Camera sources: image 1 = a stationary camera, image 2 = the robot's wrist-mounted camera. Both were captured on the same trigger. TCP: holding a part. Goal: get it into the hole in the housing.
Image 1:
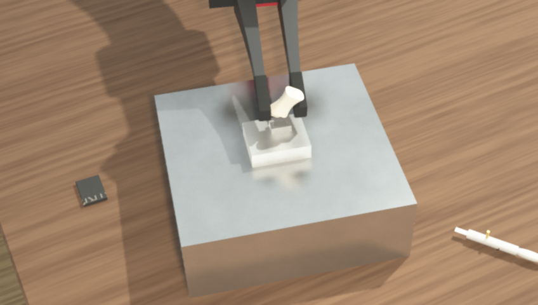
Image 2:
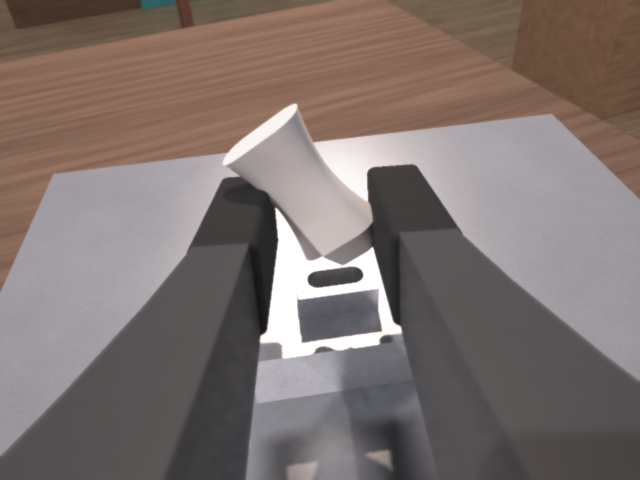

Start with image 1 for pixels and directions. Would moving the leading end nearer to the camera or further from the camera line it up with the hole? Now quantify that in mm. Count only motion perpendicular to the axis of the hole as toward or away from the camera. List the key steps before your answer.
Image 1: leading end at (274, 115), hole at (280, 123)
Image 2: leading end at (356, 254), hole at (335, 276)
Let g be the gap along the axis, d the offset away from image 1's camera, and s the offset to the right in image 1
s ≈ -4.1 mm
In image 1 it looks 5.9 mm out along the axis: 0.73 g + 0.69 d = 5.9
In image 2 it looks 3.8 mm out along the axis: 0.73 g - 0.68 d + 0.05 s = 3.8
Solving: g = 6.8 mm, d = 1.4 mm
Answer: 1.4 mm nearer
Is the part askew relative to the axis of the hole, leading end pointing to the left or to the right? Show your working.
Leading end at (274, 115)
20 mm back along its center line: (289, 99)
If it were straight, that would be at (273, 94)
The difference has a component of 15.7 px to the right
At about 1.43 px/mm, that's 15.7 / 1.43 = 11.0 mm
Its tail end leans asin(11.0 / 20) = 33° that way, so its leading end points to the left
Answer: left
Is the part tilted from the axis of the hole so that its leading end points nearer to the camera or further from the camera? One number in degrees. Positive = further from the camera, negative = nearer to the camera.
+7
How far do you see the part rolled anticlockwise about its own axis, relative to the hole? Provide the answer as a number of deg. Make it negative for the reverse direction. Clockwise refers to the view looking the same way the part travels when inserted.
-6
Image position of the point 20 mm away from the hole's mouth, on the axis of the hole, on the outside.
(279, 102)
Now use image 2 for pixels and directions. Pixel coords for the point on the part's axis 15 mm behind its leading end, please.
(305, 191)
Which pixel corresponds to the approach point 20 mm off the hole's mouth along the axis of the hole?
(330, 187)
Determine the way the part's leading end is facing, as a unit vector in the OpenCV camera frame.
[0.59, 0.70, 0.40]
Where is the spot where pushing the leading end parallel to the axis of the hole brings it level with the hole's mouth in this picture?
(357, 281)
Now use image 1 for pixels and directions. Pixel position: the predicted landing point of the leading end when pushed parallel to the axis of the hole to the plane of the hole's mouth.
(274, 122)
